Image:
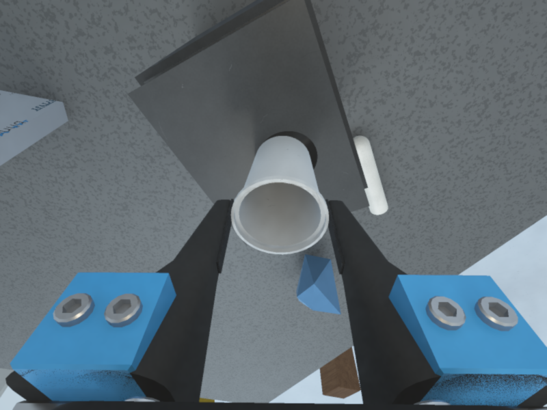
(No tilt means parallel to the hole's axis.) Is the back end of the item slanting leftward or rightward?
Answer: It slants leftward.
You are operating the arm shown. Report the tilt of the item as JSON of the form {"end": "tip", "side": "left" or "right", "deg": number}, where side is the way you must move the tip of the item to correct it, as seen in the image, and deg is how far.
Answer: {"end": "tip", "side": "left", "deg": 2}
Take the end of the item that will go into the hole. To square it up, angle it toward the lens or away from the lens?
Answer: Toward the lens
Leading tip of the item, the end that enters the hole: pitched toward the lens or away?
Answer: Away
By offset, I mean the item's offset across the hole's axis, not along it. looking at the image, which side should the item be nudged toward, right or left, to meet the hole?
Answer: right
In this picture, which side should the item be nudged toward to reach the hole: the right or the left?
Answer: It should be nudged toward the right.
